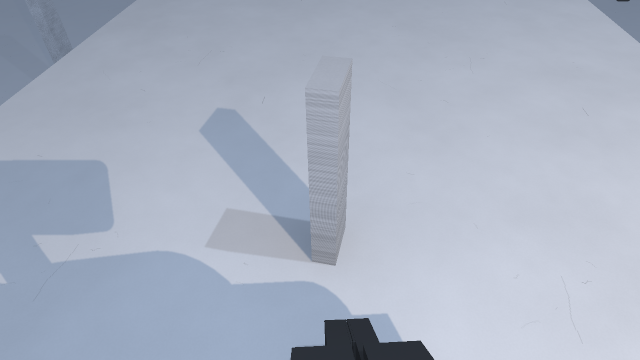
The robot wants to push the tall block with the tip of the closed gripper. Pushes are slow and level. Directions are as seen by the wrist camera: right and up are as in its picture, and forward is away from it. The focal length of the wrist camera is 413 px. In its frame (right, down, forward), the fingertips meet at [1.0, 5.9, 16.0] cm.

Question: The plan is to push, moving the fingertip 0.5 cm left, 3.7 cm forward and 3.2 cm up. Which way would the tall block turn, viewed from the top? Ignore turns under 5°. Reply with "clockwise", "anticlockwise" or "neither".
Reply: neither

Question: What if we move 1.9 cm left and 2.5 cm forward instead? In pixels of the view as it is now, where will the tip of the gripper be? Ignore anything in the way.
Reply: [301, 311]

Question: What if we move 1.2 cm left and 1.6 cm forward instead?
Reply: [317, 318]
